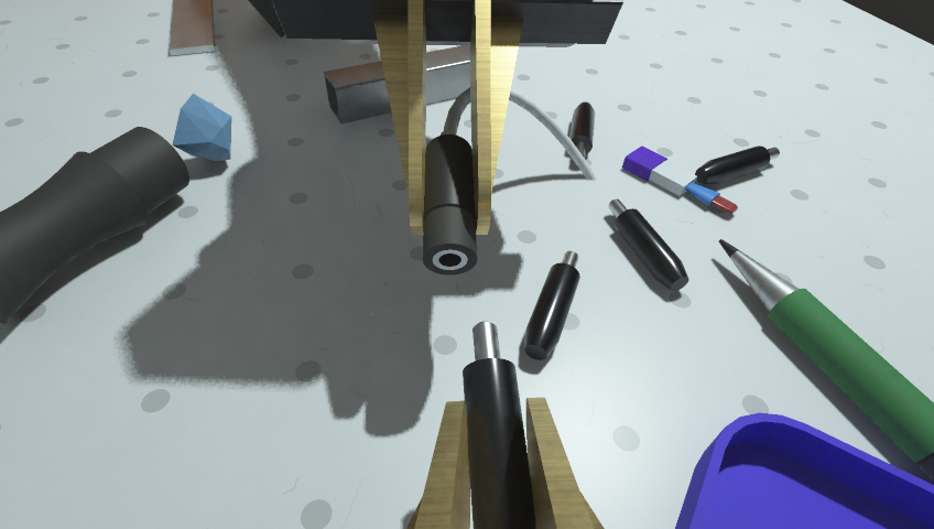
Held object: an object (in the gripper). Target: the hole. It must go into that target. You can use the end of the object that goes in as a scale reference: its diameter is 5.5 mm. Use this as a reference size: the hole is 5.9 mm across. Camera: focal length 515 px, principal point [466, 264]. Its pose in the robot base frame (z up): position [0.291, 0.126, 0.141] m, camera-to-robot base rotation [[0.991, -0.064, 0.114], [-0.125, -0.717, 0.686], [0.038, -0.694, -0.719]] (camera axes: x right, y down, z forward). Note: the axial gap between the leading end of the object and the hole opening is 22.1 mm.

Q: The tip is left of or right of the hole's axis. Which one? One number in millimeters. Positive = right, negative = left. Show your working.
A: Tip at [484, 325], hole at [450, 260]
Gap along the axis ≈ 22.1 mm
Pushed straight in, it lands at [480, 246]
Its miss has a component of 30.6 px right
Scale that way ≈ 3.95 px/mm
Offset = 30.6 / 3.95 = 7.7 mm
Final answer: 7.7
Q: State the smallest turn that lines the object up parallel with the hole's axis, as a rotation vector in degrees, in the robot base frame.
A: [3, 0, -2]
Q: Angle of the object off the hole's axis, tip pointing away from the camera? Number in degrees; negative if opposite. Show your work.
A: If it were straight, the object would be seen about 62° from end-on
It's seen about 59° from end-on
Its tail end leans 62 - 59 = 3° closer to the camera, so its tip points farther from the camera
Final answer: 3
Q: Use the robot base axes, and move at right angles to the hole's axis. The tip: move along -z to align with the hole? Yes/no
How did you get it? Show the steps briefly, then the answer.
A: Move right ≈ -7.7 mm, along [0.99, -0.10, 0.06]
Move farther from the camera ≈ 5.4 mm, along [0.07, 0.15, -0.99]
z: -7.7 × 0.06 + 5.4 × -0.99 = -5.8 mm
Final answer: Yes
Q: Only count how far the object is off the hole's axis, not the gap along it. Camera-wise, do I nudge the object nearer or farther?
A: farther
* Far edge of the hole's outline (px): [450, 266]
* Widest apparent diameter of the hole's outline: 23 px
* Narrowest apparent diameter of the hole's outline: 13 px
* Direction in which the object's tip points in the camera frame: [-0.07, -0.79, 0.61]
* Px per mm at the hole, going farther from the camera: 2.2
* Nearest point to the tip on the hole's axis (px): [450, 337]
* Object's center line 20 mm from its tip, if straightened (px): [489, 413]
